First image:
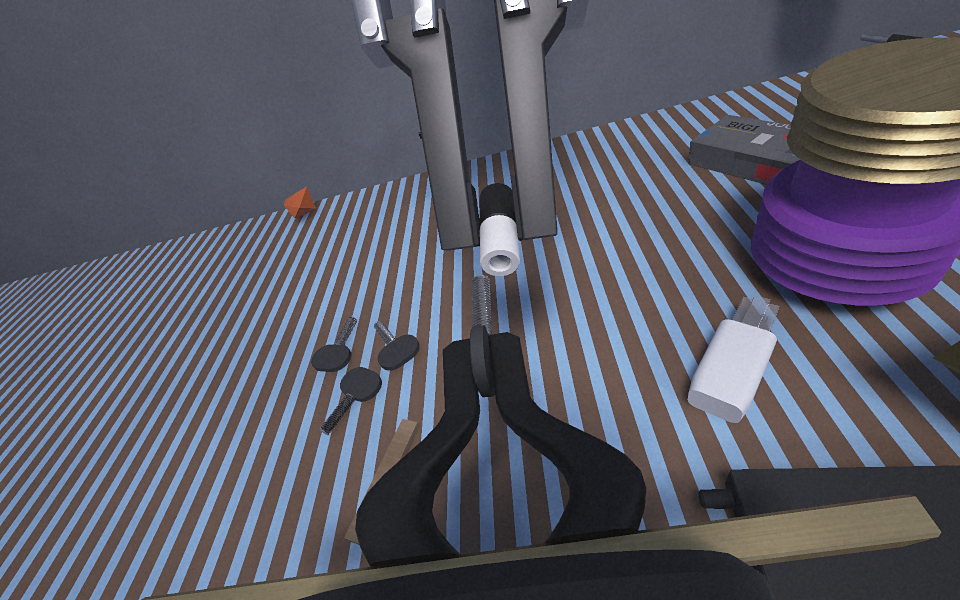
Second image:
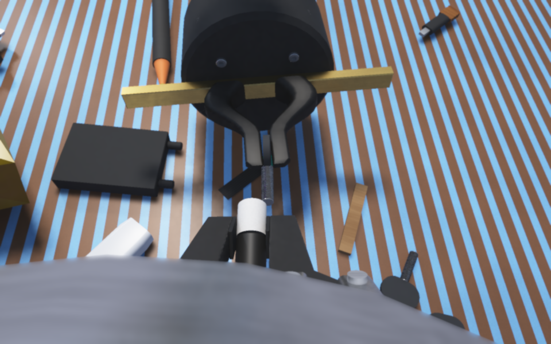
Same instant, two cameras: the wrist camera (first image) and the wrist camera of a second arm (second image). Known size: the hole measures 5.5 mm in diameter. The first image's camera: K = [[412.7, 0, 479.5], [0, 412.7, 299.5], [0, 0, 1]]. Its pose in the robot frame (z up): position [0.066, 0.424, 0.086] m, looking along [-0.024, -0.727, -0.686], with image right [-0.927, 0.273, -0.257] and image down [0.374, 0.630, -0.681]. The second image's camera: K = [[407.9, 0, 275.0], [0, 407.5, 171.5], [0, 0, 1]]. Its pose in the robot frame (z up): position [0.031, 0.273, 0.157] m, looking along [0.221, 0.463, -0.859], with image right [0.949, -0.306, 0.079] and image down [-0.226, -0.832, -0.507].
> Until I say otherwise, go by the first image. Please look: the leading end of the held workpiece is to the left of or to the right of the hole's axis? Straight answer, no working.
left
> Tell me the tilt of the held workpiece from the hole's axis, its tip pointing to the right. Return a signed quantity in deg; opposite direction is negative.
-1.2
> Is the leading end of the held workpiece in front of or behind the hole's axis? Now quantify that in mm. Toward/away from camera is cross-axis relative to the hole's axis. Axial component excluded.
3.4 mm behind
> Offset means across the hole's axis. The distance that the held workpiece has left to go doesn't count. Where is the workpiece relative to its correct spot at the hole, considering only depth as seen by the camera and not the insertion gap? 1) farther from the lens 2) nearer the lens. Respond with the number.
1
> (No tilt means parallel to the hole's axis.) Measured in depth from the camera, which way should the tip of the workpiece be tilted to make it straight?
Away from the camera
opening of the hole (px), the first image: [500, 263]
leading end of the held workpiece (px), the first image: [480, 280]
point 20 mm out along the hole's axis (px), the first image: [502, 322]
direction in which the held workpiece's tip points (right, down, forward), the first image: [-0.02, -0.82, 0.57]
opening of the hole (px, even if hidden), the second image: [252, 205]
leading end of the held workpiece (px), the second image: [267, 202]
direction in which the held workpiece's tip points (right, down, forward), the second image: [0.02, 0.76, -0.65]
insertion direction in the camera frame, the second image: [0.01, 0.81, -0.59]
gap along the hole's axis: 2.8 mm
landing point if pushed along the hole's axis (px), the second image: [267, 208]
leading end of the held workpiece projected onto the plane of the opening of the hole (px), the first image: [480, 272]
